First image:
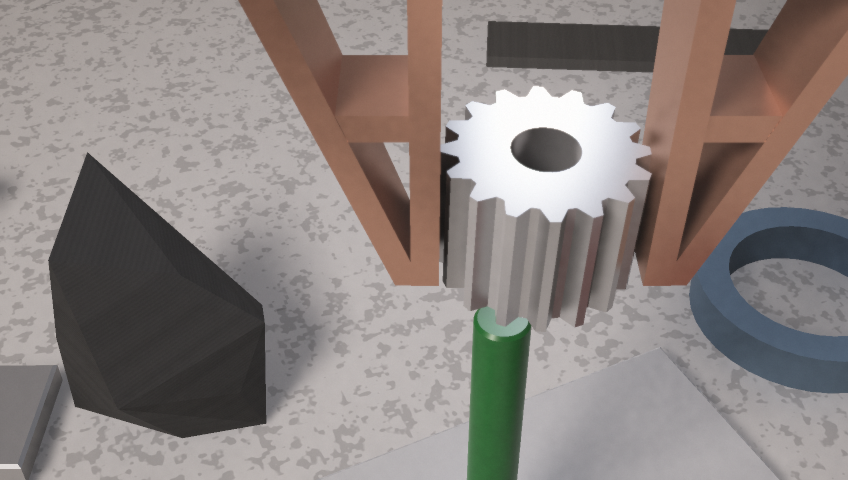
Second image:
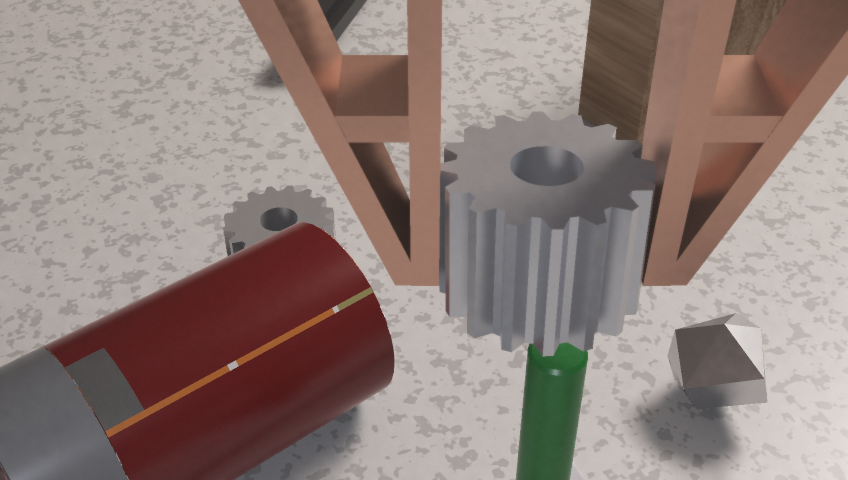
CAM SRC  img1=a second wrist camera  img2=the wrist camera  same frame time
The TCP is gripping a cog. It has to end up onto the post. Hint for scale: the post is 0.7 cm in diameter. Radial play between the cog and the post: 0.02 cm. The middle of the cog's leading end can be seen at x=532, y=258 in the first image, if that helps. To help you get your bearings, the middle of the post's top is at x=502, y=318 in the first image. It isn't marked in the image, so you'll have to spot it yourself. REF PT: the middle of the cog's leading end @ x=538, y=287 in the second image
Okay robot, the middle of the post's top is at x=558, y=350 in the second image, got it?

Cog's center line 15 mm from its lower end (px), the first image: x=545, y=155
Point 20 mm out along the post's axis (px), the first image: x=511, y=184
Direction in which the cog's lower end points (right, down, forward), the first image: [-0.01, 0.72, 0.70]
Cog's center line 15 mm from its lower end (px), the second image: x=546, y=172
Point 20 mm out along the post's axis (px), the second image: x=574, y=215
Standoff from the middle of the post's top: 0.97 cm
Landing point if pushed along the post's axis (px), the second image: x=532, y=349
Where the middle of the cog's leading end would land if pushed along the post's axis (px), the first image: x=527, y=319

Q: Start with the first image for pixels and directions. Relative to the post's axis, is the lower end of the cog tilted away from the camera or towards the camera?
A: Away

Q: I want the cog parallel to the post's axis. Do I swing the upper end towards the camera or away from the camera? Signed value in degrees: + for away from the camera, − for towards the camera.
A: 4

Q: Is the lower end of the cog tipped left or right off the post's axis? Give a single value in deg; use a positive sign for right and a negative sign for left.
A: -1

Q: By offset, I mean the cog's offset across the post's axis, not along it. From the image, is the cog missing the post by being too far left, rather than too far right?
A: No

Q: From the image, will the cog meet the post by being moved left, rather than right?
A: Yes
